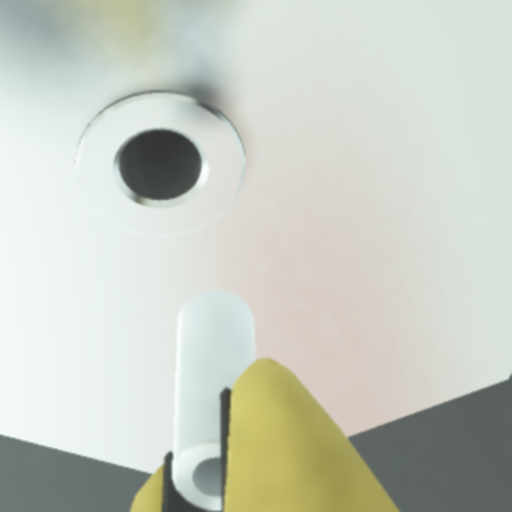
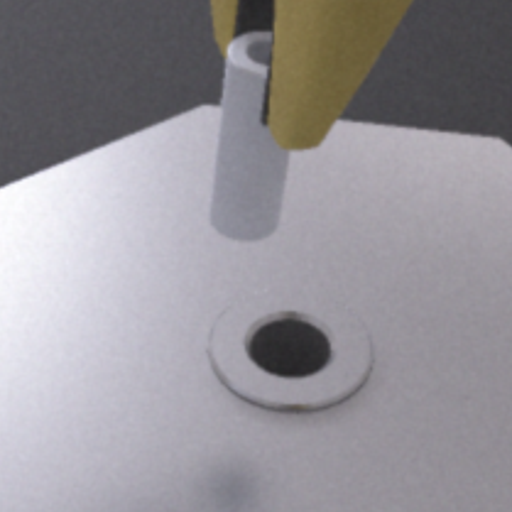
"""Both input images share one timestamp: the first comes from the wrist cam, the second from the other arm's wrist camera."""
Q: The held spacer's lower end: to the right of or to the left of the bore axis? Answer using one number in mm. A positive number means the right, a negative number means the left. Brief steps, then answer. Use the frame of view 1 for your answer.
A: Leading end at (215, 322), bore at (160, 168)
Gap along the axis ≈ 21.4 mm
Pushed straight in, it lands at (208, 196)
Its miss has a component of 46.7 px to the right
Scale that way ≈ 8.88 px/mm
Offset = 46.7 / 8.88 = 5.3 mm
Answer: +5.3
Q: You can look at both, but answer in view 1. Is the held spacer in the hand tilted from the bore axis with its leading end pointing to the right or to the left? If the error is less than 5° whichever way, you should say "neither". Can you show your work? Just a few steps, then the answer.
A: Leading end at (215, 322)
20 mm back along its center line: (217, 469)
If it were straight, that would be at (225, 481)
The difference has a component of 8.1 px to the left
At about 11.92 px/mm, that's 8.1 / 11.92 = 0.7 mm
Its tail end leans asin(0.7 / 20) = 2° that way, so its leading end points to the right
Answer: neither
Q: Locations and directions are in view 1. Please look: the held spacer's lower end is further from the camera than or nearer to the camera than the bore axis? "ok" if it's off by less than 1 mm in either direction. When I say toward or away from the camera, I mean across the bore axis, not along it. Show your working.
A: View 1: leading end at (215, 322), bore at (160, 168)
View 2: leading end at (243, 217), bore at (290, 344)
Let g be the gap along the axis, d the offset away from view 1's camera, and s the offset to the right in view 1
s ≈ 5.3 mm
In view 1 it looks 14.9 mm out along the axis: 0.55 g + 0.83 d - 0.03 s = 14.9
In view 2 it looks -5.9 mm across the axis (right is positive): -0.89 d - 0.46 s = -5.9
Solving: g = 21.5 mm, d = 3.9 mm
Answer: further
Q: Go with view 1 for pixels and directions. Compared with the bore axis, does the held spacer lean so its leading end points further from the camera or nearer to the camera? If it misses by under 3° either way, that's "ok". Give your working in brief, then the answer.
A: Leading end at (215, 322)
20 mm back along its center line: (217, 469)
If it were straight, that would be at (225, 481)
The difference has a component of 11.9 px nearer to the camera
At about 8.95 px/mm, that's 11.9 / 8.95 = 1.3 mm
Its tail end leans asin(1.3 / 20) = 4° that way, so its leading end points further from the camera
Answer: further
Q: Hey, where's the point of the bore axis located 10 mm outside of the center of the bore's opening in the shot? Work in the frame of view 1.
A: (160, 222)
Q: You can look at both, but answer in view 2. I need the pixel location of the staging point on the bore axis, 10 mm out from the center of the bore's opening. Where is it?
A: (295, 281)
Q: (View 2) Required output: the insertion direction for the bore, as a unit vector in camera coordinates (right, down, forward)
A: [0.01, 0.74, 0.67]
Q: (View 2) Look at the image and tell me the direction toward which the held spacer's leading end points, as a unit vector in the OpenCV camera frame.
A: [-0.06, 0.74, 0.67]
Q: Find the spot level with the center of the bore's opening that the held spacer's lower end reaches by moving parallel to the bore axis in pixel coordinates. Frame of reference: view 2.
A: (237, 357)
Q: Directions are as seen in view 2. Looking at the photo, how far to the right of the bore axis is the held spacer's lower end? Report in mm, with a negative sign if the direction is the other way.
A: -6.0
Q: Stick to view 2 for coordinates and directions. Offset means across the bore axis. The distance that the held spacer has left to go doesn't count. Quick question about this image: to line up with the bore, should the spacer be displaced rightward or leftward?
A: It should be displaced rightward.
